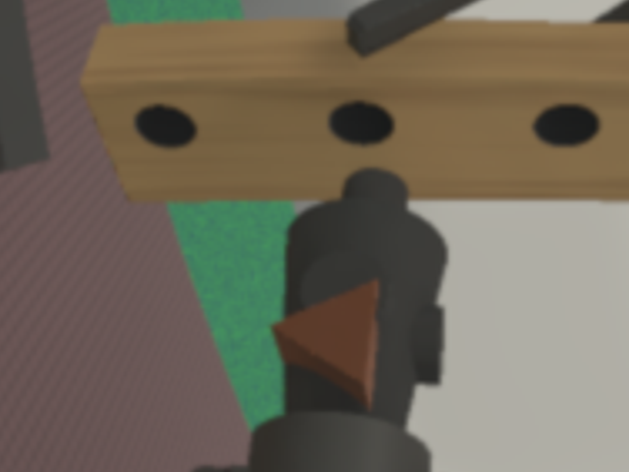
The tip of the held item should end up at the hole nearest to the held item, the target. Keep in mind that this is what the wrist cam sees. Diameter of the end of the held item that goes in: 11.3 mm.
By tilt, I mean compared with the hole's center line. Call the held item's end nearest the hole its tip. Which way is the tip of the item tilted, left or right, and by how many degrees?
Right, 4 degrees
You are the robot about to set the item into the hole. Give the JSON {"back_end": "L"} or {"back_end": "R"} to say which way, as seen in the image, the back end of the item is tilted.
{"back_end": "L"}
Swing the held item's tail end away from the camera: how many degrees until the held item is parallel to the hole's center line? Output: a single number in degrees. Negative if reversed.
+1
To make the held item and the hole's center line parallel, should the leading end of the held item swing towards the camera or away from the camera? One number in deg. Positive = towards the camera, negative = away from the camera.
+1
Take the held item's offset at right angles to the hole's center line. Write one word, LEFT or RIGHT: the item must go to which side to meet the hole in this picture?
LEFT
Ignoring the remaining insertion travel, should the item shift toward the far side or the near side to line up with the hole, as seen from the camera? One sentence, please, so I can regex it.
It should shift toward the far side.
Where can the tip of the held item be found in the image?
[376, 188]
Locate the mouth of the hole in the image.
[361, 124]
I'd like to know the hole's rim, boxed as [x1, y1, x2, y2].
[328, 102, 393, 145]
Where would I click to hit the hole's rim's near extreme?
[363, 102]
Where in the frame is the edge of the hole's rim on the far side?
[359, 145]
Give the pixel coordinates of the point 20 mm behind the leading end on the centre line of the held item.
[360, 289]
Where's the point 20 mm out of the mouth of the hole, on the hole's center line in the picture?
[351, 216]
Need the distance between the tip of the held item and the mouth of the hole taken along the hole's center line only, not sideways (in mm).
15.5
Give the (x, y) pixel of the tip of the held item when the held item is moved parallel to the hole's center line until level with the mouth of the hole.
[382, 118]
